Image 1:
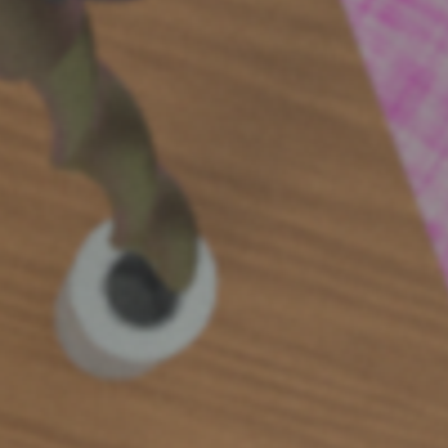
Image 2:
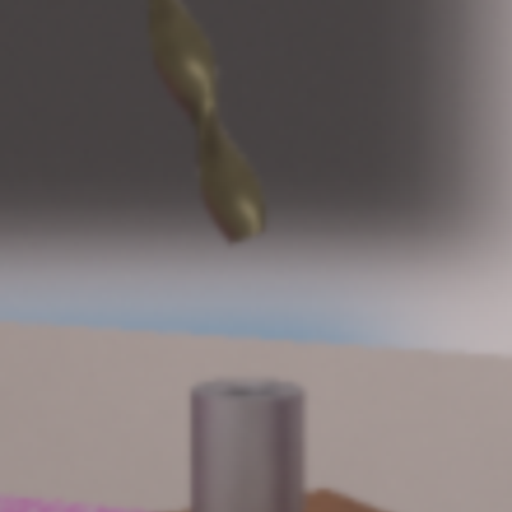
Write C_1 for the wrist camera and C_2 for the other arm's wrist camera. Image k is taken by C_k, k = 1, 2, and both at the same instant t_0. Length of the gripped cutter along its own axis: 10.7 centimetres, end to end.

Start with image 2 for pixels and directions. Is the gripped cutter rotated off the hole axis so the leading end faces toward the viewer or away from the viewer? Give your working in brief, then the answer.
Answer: If it were straight, the gripped cutter would be seen about 85° from end-on
It's seen about 92° from end-on
Its rear end leans 92 - 85 = 7° away from the viewer, so its leading end points toward the viewer
Answer: toward

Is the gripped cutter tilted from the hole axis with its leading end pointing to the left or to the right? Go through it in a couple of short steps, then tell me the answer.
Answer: Leading end at (247, 238)
30 mm back along its center line: (186, 65)
If it were straight, that would be at (248, 53)
The difference has a component of 62.4 px to the left
At about 6.15 px/mm, that's 62.4 / 6.15 = 10.1 mm
Its rear end leans asin(10.1 / 30) = 20° that way, so its leading end points to the right
Answer: right

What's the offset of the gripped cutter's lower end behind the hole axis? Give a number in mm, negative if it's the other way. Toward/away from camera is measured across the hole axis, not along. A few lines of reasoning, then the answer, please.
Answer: Leading end at (247, 238), hole at (247, 388)
Gap along the axis ≈ 24.9 mm
Pushed straight in, it lands at (247, 388)
Its miss has a component of 0.0 px away from the viewer
Scale that way ≈ 1.14 px/mm
Offset = 0.0 / 1.14 = 0.0 mm
Answer: 0.0

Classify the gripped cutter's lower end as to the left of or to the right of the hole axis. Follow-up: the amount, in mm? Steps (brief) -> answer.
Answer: Leading end at (247, 238), hole at (247, 388)
Gap along the axis ≈ 24.9 mm
Pushed straight in, it lands at (247, 388)
Its miss has a component of 0.5 px to the left
Scale that way ≈ 6.08 px/mm
Offset = 0.5 / 6.08 = 0.1 mm
Answer: 0.1 mm left
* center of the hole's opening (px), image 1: (143, 286)
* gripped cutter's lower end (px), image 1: (169, 256)
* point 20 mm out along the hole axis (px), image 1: (164, 263)
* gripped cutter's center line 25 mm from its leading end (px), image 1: (121, 178)
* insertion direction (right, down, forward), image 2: [-0.01, 1.00, 0.08]
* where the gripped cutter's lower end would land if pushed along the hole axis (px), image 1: (143, 285)
